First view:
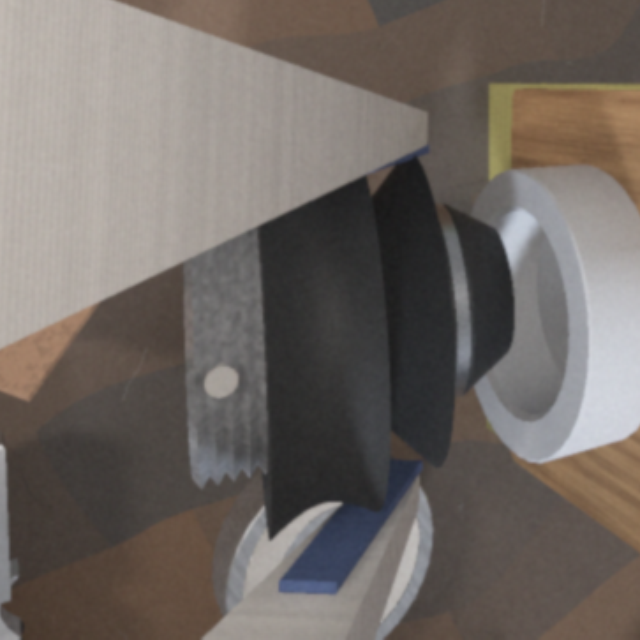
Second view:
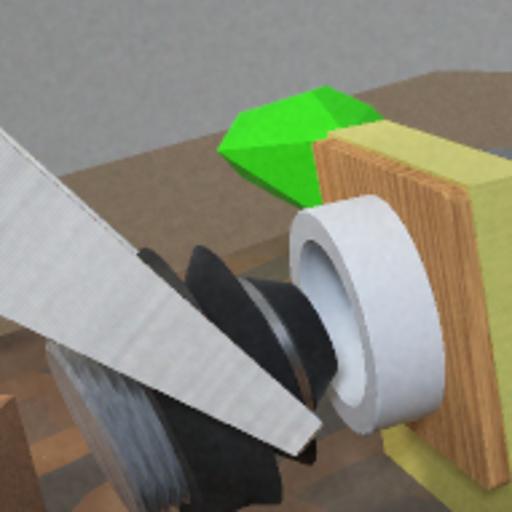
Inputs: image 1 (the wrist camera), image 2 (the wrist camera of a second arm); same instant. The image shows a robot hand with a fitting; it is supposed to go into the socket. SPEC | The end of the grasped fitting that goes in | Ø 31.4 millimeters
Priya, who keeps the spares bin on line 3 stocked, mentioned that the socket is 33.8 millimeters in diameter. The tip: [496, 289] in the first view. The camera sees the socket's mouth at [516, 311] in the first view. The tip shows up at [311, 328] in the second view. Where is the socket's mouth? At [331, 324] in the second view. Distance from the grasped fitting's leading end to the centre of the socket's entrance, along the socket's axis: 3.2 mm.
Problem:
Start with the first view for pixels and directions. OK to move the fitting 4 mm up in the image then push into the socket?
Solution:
No. That move goes the wrong way. Swing the fitting's back end 10.8 deg closer to the camera, pivoting on its tip. Shift the fitting 4 mm down in the image. Then guide it straight in.

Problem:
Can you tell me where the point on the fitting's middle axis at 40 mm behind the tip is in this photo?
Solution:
[242, 334]

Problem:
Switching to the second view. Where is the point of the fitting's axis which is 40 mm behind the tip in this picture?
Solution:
[127, 418]

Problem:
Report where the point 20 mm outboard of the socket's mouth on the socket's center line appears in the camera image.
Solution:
[235, 350]

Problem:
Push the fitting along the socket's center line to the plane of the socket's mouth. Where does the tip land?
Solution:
[325, 324]

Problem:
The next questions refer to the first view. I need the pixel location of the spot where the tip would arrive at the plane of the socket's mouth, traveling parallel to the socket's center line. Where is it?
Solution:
[513, 286]

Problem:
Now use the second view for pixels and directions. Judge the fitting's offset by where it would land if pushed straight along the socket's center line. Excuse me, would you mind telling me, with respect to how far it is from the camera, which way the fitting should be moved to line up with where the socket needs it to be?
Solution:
Nearer the camera

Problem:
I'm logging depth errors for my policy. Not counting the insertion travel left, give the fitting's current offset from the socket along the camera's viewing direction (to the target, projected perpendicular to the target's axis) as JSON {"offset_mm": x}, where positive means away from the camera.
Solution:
{"offset_mm": 4}
